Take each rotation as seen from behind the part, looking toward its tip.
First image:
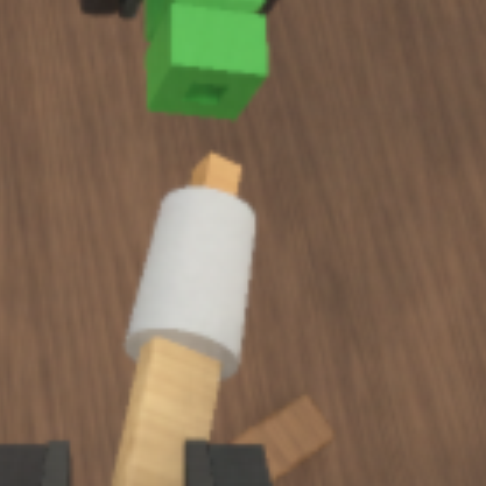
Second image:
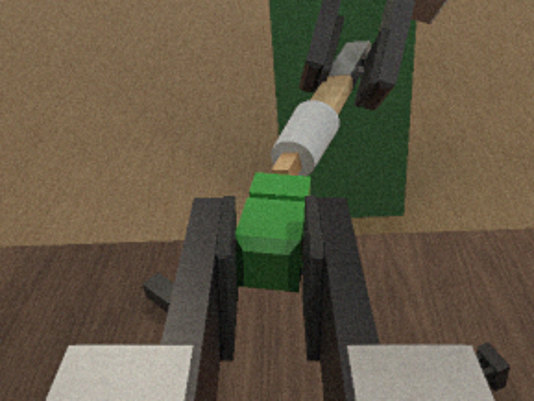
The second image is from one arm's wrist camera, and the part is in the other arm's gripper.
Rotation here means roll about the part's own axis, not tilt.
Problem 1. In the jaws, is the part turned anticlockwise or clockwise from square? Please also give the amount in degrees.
Clockwise, 26°

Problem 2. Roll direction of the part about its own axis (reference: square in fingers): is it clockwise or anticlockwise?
Clockwise
